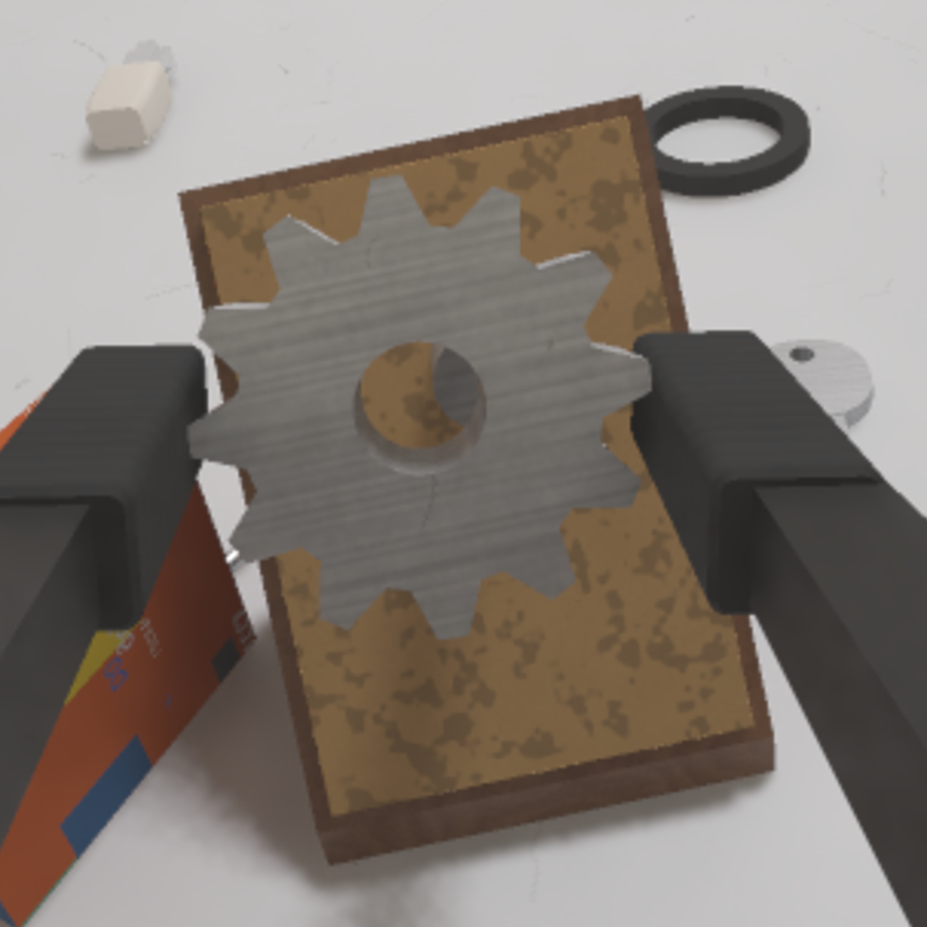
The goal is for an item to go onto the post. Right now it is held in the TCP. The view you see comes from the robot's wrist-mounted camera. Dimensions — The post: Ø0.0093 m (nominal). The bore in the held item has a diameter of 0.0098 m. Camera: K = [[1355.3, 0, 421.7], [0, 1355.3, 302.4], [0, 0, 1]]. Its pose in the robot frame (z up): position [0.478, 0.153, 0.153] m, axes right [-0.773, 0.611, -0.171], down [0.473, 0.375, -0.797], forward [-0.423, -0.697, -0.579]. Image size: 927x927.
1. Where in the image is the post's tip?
[481, 380]
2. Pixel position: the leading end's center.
[419, 390]
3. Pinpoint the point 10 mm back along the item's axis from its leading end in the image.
[419, 402]
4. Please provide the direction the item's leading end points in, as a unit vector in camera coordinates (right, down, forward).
[0.00, -0.03, 1.00]
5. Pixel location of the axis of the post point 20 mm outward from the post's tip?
[493, 401]
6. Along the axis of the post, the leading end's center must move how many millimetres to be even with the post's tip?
Unclear when looking along the axis: about 12 to 26 mm. A side view would settle it.
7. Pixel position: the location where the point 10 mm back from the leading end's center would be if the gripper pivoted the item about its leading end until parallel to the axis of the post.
[419, 402]
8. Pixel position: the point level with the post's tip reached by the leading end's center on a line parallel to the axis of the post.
[419, 375]
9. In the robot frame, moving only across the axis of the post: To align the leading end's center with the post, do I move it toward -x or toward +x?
-x
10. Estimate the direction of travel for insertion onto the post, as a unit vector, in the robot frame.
[-0.43, -0.71, -0.56]
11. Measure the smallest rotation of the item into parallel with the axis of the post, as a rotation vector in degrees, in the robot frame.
[0, 0, 0]
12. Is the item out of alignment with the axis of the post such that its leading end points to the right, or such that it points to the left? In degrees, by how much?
0.0°
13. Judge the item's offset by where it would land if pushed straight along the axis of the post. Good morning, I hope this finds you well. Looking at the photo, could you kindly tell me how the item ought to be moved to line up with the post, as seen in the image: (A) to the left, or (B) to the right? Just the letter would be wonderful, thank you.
B
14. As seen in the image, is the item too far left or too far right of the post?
Too far left
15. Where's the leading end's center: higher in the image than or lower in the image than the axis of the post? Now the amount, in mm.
Higher, 0.5 mm
